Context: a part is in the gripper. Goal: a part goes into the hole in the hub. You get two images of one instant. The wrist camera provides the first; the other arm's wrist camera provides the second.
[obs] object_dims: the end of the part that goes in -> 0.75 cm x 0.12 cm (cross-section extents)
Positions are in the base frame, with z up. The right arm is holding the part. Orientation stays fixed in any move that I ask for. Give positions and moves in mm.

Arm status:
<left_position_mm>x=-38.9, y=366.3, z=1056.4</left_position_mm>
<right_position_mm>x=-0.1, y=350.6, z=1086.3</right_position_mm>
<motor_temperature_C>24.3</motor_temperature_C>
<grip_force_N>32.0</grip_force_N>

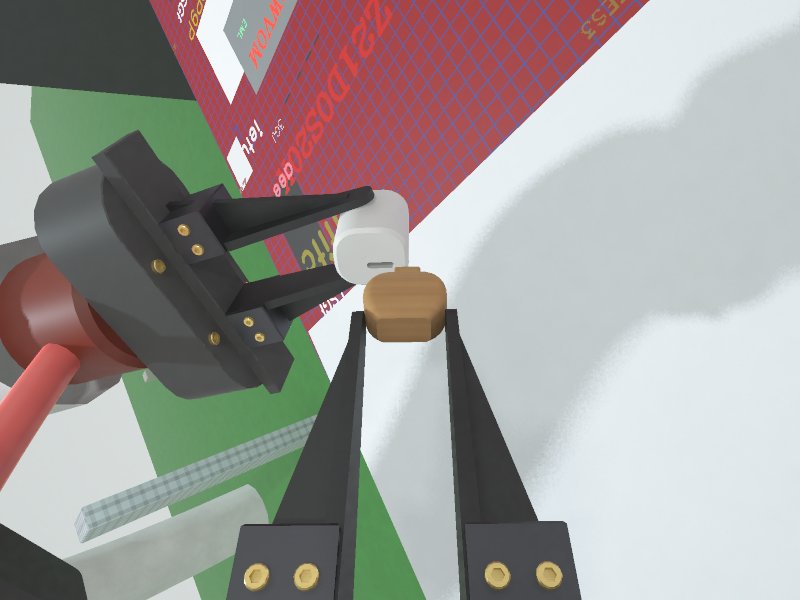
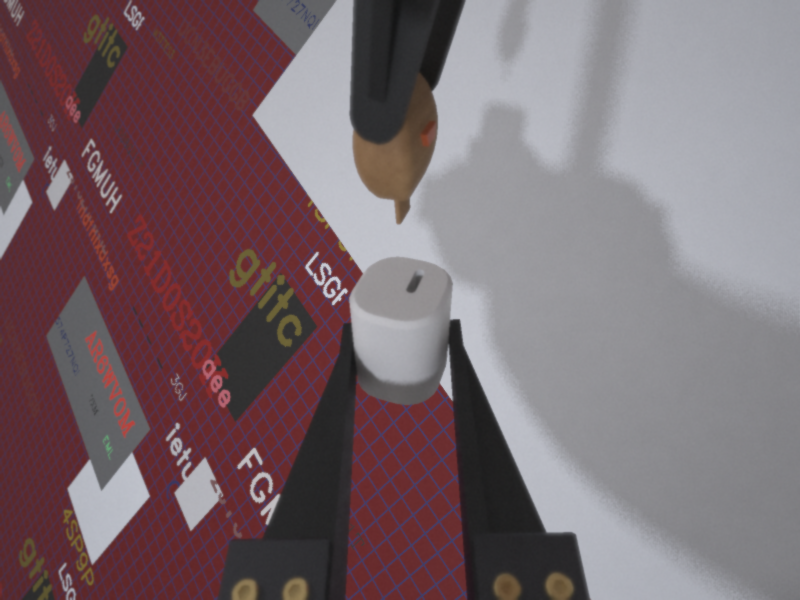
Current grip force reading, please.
32.0 N
